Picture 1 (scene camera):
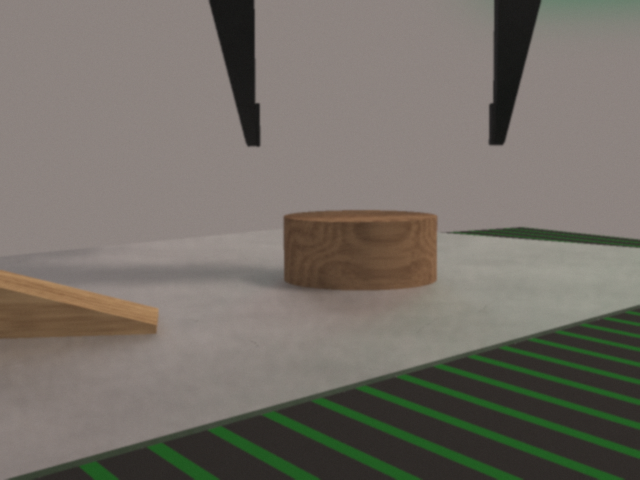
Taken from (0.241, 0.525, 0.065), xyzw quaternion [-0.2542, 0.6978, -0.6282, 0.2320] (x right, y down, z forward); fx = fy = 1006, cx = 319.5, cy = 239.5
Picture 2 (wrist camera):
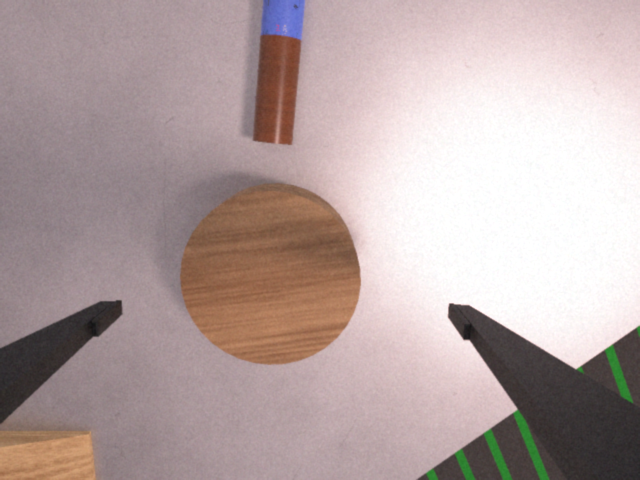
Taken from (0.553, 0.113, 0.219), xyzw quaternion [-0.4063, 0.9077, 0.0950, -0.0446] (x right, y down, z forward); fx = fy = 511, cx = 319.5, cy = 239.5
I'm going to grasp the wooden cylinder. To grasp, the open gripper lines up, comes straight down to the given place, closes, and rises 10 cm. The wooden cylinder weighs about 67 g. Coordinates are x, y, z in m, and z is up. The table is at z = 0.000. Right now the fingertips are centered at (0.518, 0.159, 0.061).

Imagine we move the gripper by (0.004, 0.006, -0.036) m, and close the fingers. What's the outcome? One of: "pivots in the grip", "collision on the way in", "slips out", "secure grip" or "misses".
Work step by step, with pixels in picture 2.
Open fingertips: (139, 277) and (407, 280)
Their height above the table: 0.024 m
Way in: clear.
The fingers overlap it by 0.005 m from their tips.
Width at the pads: 0.069 m
Once gripped, the pads press on it head-on.
Weight: about 67 g
Center of mass: (273, 270), 0.001 m horizontally from the middle of where it's gripped
The pads can hold that.
Answer: secure grip
